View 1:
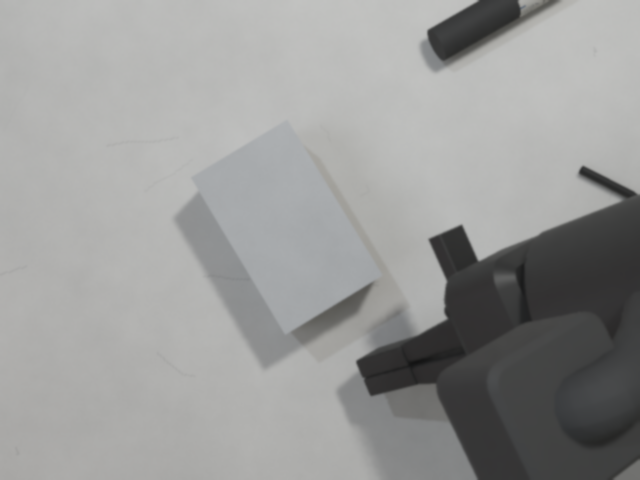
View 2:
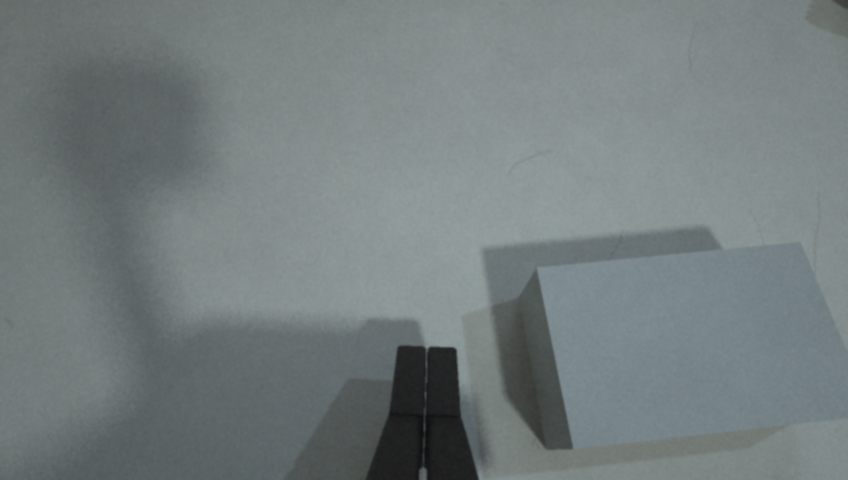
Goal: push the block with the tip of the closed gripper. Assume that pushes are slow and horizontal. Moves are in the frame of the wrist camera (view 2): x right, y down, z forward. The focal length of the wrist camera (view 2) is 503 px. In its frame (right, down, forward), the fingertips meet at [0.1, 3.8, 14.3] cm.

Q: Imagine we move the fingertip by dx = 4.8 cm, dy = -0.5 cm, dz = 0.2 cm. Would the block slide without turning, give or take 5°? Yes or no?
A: Yes

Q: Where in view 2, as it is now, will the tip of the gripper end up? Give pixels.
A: [591, 353]

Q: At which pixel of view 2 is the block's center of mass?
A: [670, 347]

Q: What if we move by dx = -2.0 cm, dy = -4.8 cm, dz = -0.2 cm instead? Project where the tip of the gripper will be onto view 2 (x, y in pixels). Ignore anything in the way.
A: [354, 204]

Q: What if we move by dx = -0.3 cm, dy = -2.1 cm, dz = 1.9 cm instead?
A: [417, 290]

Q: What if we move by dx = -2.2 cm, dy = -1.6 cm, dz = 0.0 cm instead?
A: [350, 314]
